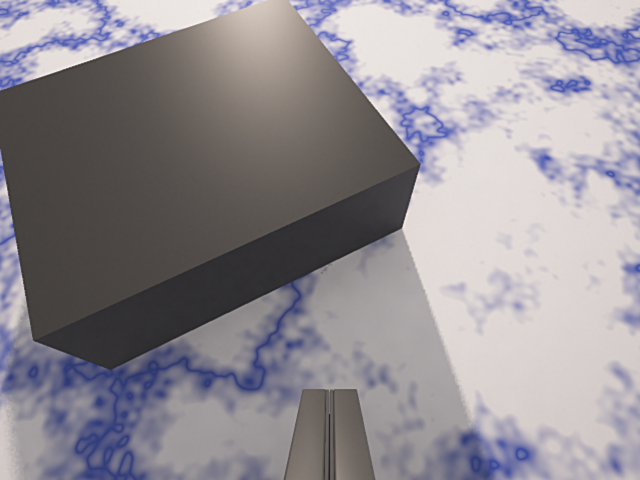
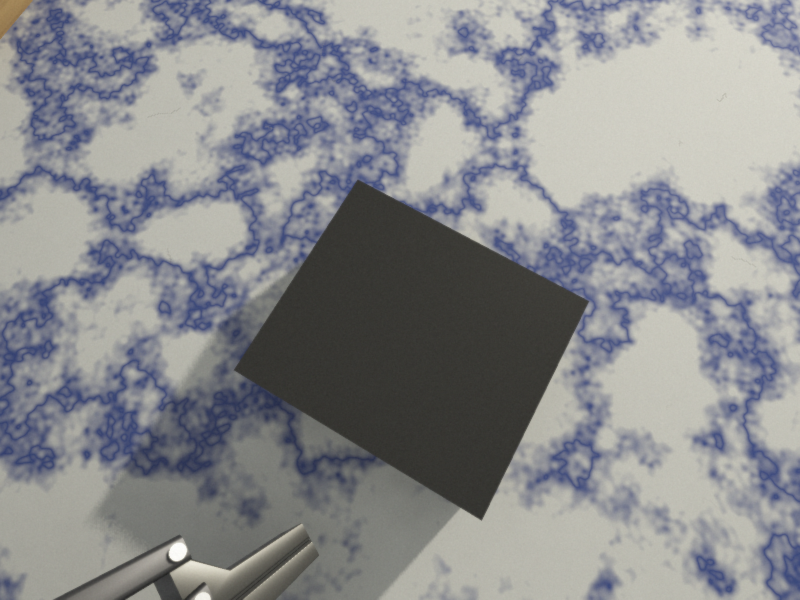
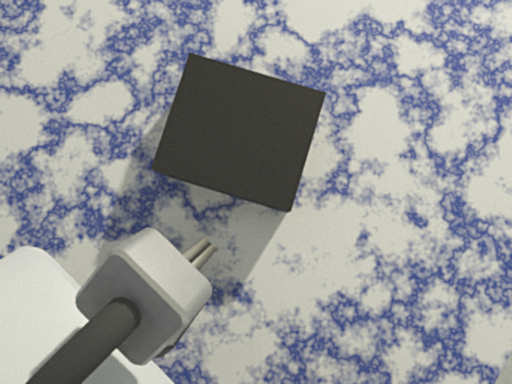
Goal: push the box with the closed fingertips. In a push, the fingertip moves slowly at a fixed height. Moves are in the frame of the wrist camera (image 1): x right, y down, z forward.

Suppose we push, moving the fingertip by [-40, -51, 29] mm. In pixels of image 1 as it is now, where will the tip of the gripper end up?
[195, 210]

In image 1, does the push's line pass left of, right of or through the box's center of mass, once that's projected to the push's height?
Left of it

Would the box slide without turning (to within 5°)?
No.

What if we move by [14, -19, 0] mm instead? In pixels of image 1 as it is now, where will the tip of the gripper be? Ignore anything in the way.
[391, 338]

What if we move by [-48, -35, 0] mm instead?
[120, 268]
